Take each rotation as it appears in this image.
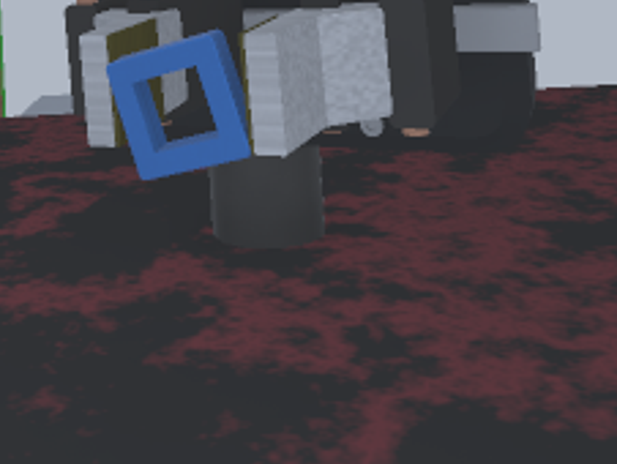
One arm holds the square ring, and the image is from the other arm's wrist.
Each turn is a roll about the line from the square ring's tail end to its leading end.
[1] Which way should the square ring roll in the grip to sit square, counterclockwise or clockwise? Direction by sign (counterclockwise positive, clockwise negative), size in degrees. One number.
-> -14
